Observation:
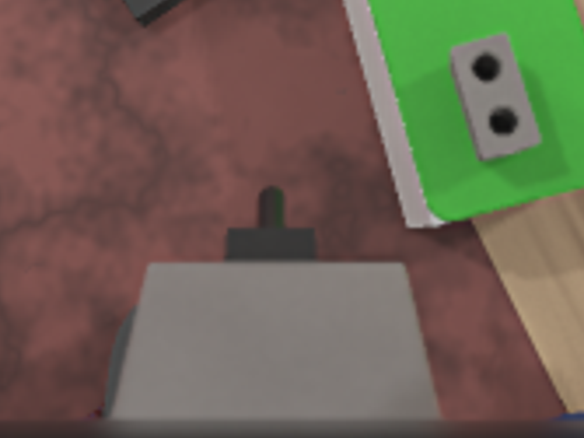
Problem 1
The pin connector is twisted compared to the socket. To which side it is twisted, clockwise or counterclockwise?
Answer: Clockwise

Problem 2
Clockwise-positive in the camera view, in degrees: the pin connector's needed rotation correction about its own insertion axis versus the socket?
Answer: -17°

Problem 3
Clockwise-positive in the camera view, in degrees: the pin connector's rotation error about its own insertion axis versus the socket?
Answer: 17°

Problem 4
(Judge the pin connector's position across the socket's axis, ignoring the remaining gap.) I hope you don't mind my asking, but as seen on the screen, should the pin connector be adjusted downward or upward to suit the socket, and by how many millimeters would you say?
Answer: Upward, 18 mm

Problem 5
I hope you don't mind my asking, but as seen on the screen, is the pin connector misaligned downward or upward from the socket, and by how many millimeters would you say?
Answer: Downward, 18 mm

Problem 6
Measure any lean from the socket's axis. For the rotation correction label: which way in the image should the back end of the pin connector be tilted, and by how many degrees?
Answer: Left, 8°

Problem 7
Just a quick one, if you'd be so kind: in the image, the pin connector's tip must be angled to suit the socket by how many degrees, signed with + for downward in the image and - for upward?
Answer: +33°

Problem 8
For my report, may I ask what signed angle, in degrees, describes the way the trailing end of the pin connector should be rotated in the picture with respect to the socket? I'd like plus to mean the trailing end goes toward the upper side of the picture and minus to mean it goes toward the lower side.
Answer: +33°

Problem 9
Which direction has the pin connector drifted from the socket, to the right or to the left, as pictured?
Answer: It has drifted to the left.
